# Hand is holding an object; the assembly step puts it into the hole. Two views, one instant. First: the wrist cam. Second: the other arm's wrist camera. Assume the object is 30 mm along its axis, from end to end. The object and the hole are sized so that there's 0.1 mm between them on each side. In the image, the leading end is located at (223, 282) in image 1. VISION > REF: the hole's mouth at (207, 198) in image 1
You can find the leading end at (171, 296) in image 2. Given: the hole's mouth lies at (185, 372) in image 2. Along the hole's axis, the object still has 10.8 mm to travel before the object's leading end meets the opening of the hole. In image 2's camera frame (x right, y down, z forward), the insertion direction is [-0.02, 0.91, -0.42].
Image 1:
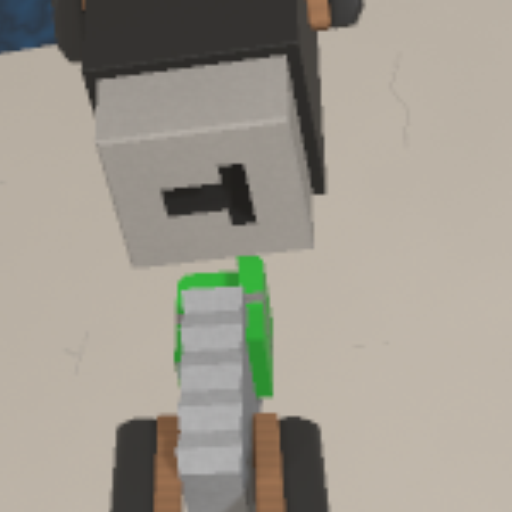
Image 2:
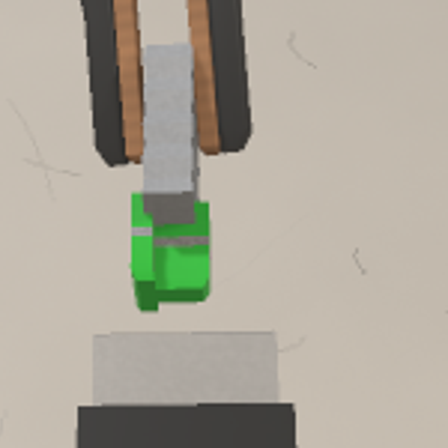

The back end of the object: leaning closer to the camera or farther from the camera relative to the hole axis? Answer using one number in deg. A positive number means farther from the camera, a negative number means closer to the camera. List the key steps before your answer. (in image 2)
Leading end at (171, 296)
20 mm back along its center line: (172, 151)
If it were straight, that would be at (169, 152)
The difference has a component of 0.7 px closer to the camera
At about 4.7 px/mm, that's 0.7 / 4.7 = 0.1 mm
Its back end leans asin(0.1 / 20) = 0° that way
So: 0

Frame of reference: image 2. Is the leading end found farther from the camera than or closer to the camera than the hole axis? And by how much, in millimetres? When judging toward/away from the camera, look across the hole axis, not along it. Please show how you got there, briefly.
Image 2: leading end at (171, 296), hole at (185, 372)
Image 1: leading end at (223, 282), hole at (207, 198)
Let g be the gap along the axis, d the offset away from image 2's camera, and s the offset to the right in image 2
s ≈ -1.5 mm
In image 2 it looks 8.9 mm out along the axis: 0.89 g - 0.46 d = 8.9
In image 1 it looks 8.5 mm out along the axis: 0.72 g + 0.68 d + 0.12 s = 8.5
Solving: g = 10.7 mm, d = 1.4 mm
So: 1.4 mm farther

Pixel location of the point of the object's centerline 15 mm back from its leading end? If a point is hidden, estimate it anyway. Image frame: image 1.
(222, 399)

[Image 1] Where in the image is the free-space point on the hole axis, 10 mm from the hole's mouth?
(207, 270)

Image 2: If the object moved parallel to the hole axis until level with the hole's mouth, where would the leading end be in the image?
(172, 378)

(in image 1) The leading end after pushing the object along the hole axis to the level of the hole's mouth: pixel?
(223, 205)
